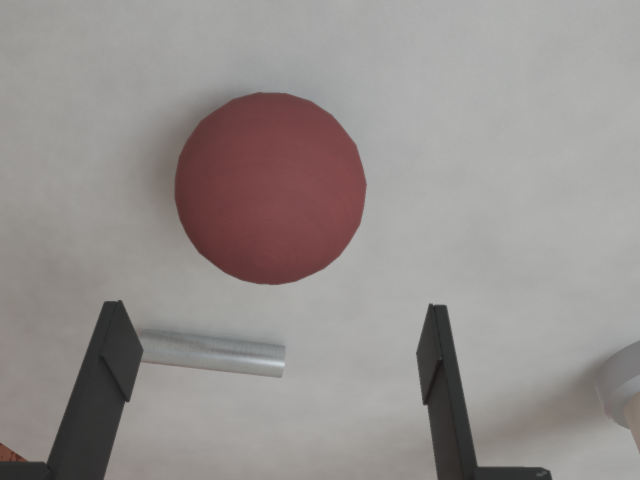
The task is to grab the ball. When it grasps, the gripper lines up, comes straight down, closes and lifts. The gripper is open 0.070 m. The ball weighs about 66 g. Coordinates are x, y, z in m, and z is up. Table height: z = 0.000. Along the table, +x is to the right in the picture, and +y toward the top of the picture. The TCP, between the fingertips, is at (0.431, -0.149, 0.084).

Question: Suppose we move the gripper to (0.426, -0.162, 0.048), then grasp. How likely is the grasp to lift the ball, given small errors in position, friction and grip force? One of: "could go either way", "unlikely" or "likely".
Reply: could go either way

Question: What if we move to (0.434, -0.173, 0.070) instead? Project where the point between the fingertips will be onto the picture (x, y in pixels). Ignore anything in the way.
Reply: (297, 332)

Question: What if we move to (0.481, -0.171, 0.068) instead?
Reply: (456, 324)
